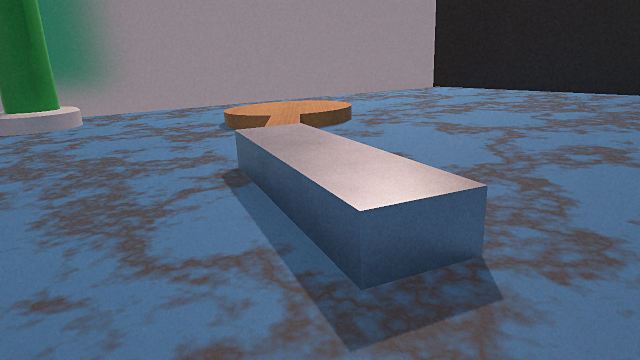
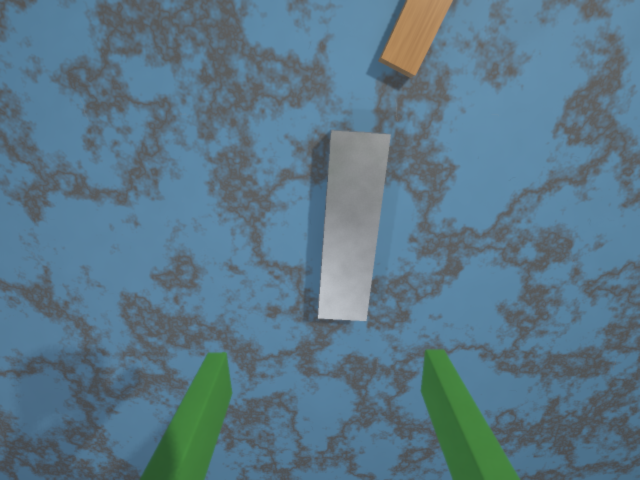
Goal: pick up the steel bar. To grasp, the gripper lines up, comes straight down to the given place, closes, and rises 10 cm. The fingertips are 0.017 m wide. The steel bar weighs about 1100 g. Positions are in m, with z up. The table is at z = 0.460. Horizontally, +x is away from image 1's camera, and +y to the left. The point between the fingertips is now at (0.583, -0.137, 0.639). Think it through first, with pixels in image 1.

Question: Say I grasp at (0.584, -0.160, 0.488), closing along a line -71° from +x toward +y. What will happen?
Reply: Open fingertips: (244, 143) and (381, 128)
Their height above the table: 0.028 m
Way in: clear.
Between the pads: nothing. They close 0.006 m short of it.
Answer: The fingers miss it, and close on air.
